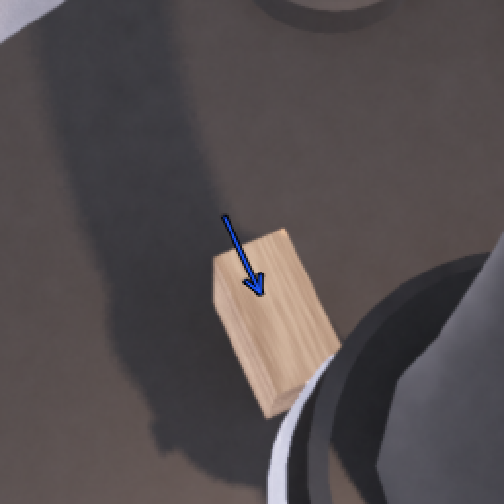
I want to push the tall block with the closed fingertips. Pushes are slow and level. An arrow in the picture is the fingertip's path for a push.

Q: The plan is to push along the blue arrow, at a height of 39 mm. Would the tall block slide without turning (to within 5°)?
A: Yes
